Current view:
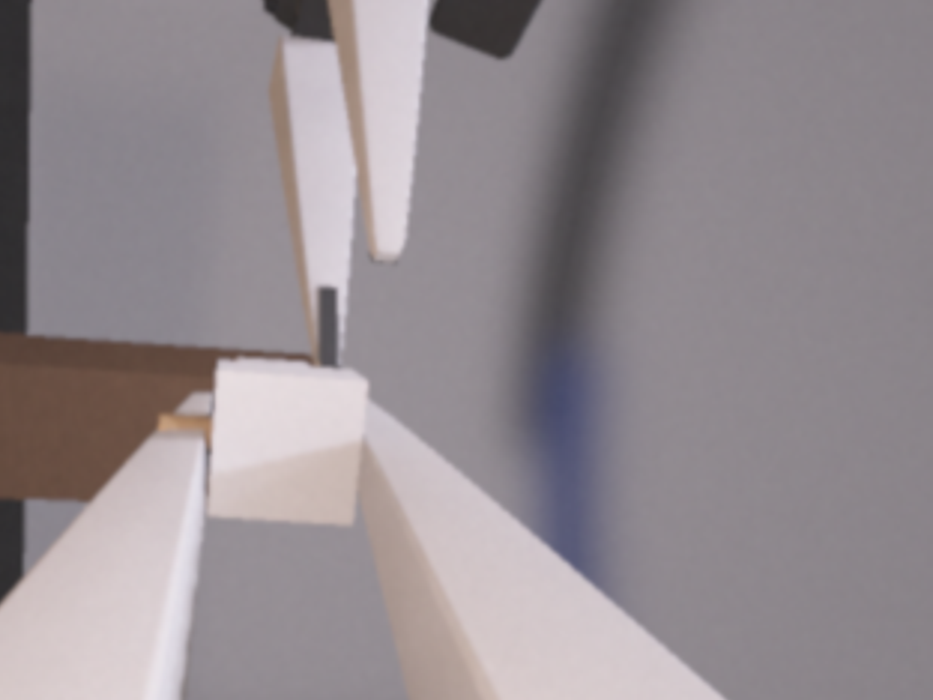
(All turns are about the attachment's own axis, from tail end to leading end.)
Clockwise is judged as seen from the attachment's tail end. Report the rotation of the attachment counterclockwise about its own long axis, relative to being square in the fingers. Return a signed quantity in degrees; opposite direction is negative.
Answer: -4
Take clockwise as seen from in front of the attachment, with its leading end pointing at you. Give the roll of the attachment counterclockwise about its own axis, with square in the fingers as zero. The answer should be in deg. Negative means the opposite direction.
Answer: 4
